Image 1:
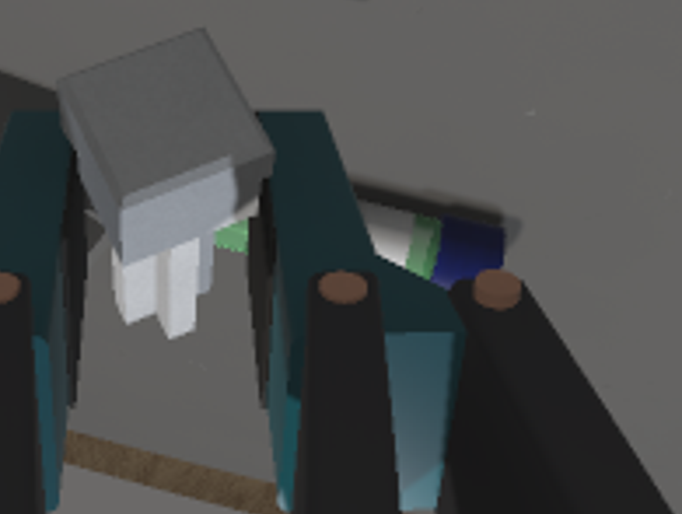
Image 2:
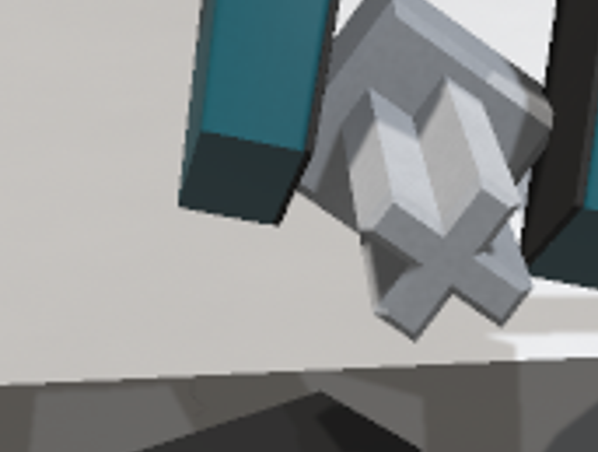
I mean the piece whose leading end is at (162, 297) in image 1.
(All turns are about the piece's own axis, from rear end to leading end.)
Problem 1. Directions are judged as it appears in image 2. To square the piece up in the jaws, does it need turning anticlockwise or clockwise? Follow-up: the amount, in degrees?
23.9° anticlockwise

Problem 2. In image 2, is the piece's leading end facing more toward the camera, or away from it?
toward

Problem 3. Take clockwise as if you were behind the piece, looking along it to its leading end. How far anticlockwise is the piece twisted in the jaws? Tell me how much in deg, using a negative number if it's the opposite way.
23.9

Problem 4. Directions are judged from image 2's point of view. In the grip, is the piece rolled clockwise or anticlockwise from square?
clockwise
